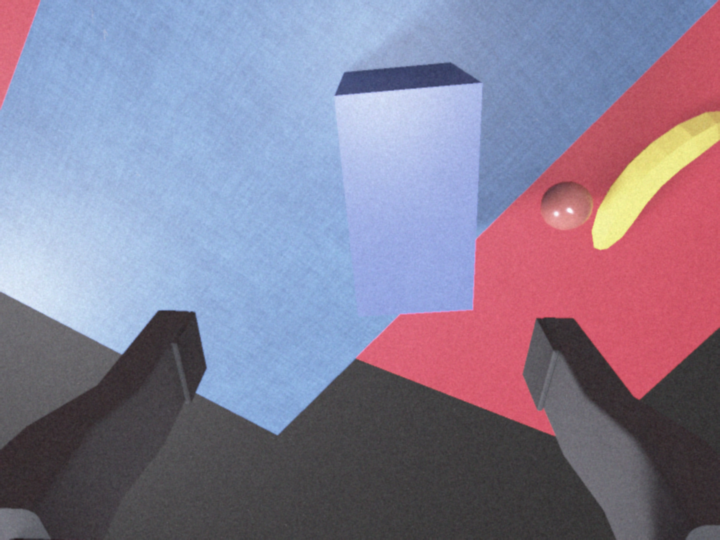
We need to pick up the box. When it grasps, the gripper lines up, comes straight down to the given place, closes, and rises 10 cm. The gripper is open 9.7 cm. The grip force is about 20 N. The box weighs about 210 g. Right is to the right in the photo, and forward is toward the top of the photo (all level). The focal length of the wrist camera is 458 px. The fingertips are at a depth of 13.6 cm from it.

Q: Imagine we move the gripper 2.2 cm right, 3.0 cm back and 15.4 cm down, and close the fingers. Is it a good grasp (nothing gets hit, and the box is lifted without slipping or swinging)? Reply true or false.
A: true

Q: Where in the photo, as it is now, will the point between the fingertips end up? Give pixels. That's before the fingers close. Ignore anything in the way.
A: [401, 224]

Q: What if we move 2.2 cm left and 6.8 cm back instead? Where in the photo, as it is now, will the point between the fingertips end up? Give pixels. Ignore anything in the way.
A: [304, 487]
